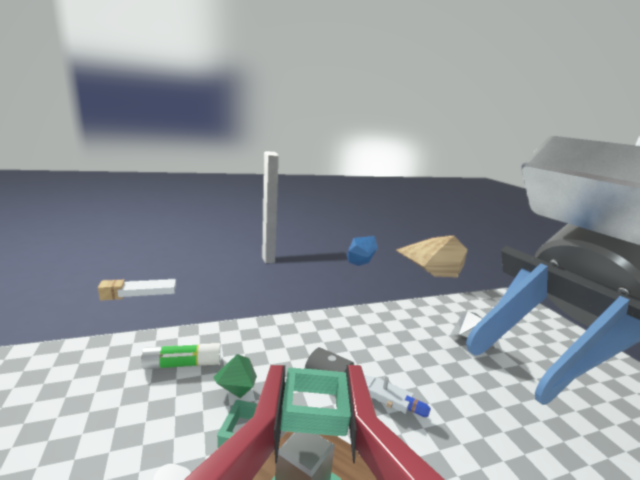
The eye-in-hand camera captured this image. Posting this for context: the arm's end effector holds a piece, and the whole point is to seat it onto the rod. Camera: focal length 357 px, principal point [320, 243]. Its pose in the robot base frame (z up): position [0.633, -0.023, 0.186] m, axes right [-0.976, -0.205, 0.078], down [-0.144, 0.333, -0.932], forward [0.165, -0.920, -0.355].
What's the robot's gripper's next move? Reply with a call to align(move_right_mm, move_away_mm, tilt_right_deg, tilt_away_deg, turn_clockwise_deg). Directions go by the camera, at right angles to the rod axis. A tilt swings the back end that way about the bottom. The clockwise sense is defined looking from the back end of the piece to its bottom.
align(-1.9, -3.1, -2, -3, 33)
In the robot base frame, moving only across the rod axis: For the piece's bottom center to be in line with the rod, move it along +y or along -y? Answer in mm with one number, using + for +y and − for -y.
+3.4
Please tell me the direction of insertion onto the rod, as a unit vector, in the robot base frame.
[0.00, 0.00, -1.00]
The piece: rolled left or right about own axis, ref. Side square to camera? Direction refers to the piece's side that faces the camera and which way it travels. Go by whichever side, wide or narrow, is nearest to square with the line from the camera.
right
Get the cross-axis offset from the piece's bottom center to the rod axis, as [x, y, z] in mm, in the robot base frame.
[1.4, 3.4, 0.0]
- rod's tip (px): [306, 446]
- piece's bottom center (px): [314, 409]
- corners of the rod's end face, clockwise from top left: [302, 425], [331, 443], [310, 470], [280, 449]
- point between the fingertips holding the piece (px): [315, 379]
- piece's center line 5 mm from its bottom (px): [315, 399]
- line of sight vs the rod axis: 40°
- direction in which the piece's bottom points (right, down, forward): [-0.12, 0.95, 0.30]
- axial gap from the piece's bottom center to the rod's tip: 17.8 mm
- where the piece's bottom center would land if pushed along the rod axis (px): [311, 440]
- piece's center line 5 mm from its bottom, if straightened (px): [315, 399]
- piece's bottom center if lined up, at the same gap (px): [309, 414]
